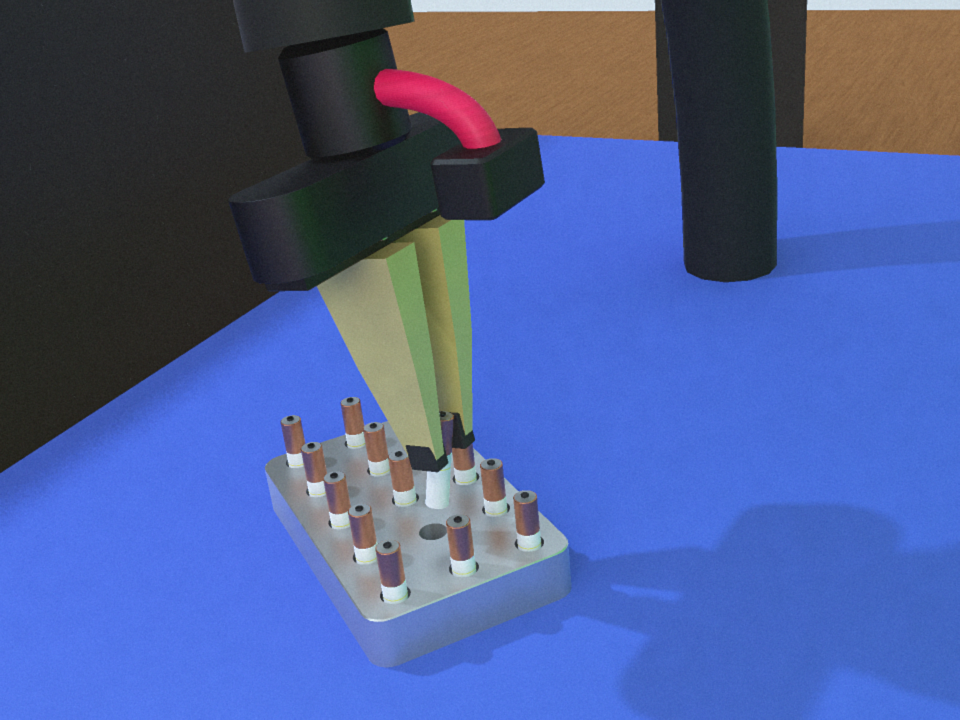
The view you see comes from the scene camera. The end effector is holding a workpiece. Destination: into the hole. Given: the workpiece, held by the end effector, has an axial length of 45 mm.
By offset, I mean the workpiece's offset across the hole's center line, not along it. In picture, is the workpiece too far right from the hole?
Yes

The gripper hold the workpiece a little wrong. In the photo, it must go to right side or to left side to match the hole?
Left side

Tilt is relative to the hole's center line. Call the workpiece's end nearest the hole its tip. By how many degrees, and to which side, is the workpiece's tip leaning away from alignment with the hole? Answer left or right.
9 degrees, left

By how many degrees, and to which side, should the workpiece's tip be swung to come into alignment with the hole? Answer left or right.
9 degrees, right

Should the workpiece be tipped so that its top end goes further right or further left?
left

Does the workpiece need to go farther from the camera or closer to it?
Farther from the camera, by 3.2 mm.

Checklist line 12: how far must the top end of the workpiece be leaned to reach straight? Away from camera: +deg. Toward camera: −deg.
-4°

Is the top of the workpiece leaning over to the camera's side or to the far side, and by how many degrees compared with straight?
To the far side, 4 degrees.

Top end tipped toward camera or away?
away
